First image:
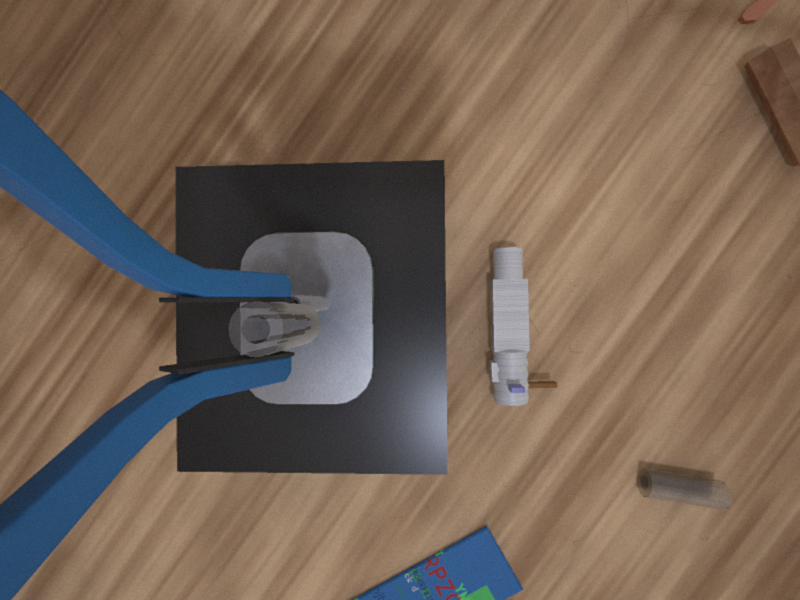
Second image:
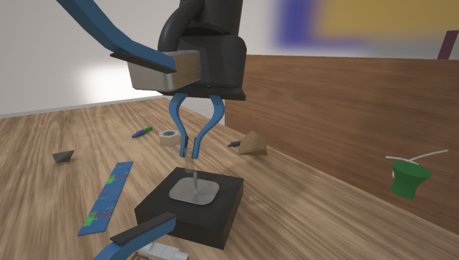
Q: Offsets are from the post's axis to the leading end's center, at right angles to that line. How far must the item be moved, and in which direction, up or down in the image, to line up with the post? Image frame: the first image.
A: 4.8 mm up
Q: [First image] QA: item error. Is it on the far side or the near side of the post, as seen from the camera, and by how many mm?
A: Near side, 1.7 mm
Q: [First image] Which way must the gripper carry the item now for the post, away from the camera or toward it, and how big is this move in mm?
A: Away from the camera, 1.7 mm.
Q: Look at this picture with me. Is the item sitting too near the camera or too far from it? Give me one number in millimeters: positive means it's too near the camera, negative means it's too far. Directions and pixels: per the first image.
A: +1.7 mm
